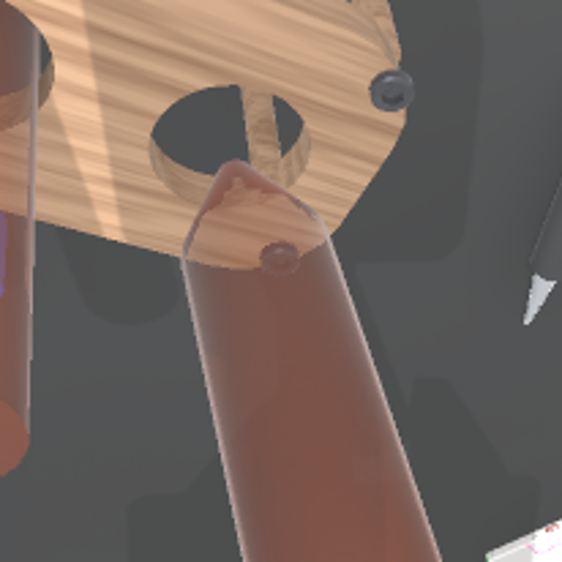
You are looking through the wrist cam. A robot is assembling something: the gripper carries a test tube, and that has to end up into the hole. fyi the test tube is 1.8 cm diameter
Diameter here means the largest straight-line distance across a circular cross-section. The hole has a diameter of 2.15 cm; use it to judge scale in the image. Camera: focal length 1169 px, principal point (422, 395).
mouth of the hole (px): (230, 150)
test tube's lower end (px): (234, 174)
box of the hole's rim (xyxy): [148, 85, 310, 209]
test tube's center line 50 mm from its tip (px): (315, 467)
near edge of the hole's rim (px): (223, 85)
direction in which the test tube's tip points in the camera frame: [-0.27, -0.71, 0.65]
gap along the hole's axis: 7.6 mm
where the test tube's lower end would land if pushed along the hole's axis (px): (230, 135)
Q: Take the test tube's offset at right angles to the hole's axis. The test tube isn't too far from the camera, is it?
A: No, it isn't.
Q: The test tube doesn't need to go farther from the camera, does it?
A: Yes, it does.
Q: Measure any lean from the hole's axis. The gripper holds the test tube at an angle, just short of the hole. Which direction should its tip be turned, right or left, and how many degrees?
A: Right, 5 degrees
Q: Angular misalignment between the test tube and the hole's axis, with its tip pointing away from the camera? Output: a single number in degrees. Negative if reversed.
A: +6
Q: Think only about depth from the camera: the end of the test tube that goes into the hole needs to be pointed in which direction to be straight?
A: Toward the camera
